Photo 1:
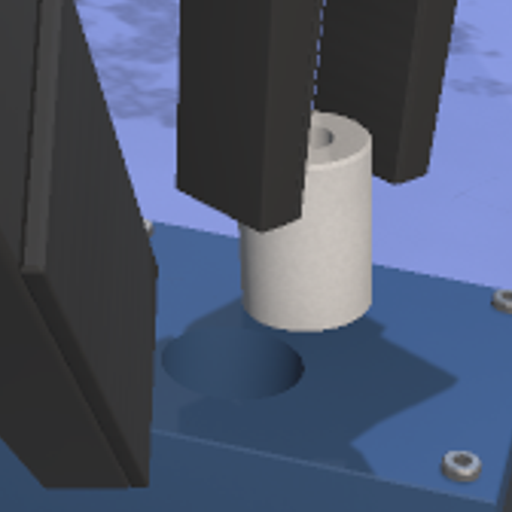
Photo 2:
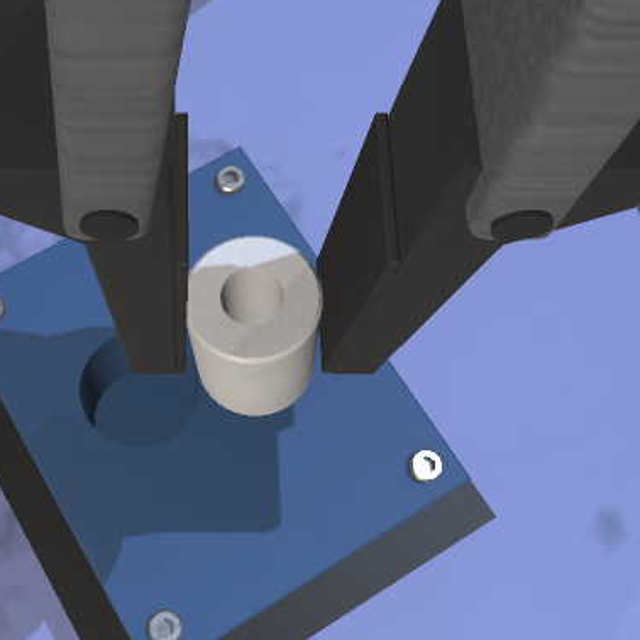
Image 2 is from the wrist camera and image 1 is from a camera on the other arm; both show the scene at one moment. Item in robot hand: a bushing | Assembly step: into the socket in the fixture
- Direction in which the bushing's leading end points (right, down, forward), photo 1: [0.00, 0.83, 0.56]
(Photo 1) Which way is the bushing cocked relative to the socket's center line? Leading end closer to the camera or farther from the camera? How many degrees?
2 degrees farther
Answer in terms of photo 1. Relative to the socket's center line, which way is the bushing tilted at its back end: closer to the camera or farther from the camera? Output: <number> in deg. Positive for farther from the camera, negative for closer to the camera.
-2
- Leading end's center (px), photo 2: [255, 359]
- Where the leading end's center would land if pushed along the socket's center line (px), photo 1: [305, 311]
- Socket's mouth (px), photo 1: [232, 362]
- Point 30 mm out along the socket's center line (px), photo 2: [129, 332]
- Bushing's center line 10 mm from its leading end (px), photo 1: [305, 237]
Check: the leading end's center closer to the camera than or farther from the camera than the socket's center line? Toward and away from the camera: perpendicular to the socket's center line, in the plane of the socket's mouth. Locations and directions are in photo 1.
Farther
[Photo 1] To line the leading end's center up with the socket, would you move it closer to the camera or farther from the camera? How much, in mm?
17.2 mm closer
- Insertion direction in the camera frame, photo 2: [0.00, 0.30, 0.95]
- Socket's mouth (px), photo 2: [139, 388]
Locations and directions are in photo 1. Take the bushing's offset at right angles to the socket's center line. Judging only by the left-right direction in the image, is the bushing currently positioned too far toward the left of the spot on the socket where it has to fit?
No
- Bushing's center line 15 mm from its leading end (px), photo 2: [253, 325]
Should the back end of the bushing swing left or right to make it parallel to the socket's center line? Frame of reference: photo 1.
Right
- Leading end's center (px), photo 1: [307, 297]
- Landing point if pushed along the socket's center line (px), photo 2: [254, 363]
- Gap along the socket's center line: 2.3 mm
